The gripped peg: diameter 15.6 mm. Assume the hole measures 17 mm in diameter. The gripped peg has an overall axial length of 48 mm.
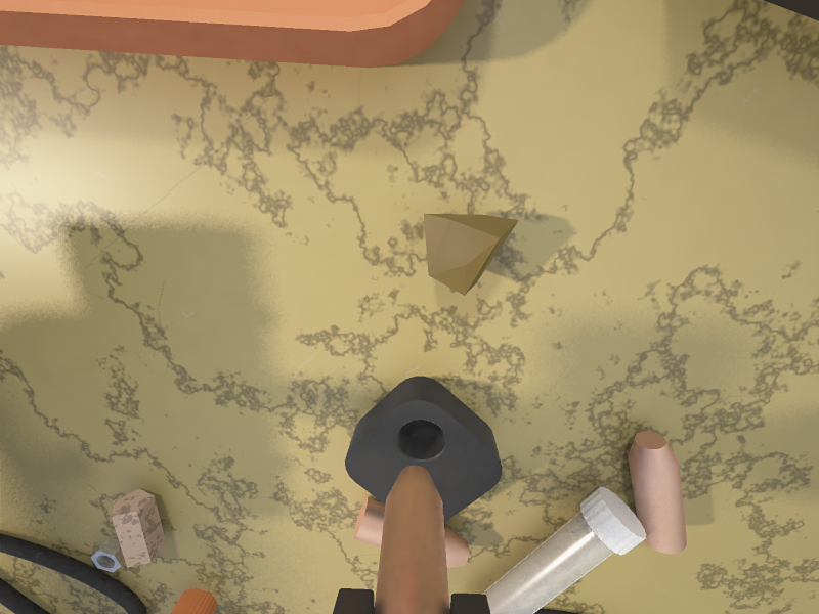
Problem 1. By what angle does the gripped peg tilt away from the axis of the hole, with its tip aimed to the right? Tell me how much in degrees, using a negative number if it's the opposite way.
-2
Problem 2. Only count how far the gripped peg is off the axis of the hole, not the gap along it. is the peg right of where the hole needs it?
no
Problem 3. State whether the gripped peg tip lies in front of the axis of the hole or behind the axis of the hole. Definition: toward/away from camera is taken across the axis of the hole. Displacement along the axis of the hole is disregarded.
In front
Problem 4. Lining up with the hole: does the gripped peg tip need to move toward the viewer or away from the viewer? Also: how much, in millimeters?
2.2 mm away
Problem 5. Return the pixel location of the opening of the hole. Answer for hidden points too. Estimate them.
(421, 441)
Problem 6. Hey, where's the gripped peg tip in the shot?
(414, 477)
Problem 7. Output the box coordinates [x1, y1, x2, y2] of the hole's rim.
[397, 420, 445, 460]
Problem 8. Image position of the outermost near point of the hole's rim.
(422, 420)
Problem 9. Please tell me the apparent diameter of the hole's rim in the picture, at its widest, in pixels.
48
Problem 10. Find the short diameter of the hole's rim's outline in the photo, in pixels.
39
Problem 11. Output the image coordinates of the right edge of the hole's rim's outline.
(445, 442)
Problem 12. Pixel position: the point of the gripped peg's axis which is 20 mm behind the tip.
(413, 543)
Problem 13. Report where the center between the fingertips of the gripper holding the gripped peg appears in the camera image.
(412, 611)
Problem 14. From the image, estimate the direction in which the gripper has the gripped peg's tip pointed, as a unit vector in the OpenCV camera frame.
[0.03, -0.34, 0.94]
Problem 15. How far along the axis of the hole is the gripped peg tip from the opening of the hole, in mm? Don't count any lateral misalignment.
18.6 mm
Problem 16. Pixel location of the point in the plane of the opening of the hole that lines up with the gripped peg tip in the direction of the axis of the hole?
(417, 435)
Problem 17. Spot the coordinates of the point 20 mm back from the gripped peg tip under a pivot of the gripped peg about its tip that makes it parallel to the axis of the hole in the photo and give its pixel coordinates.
(410, 542)
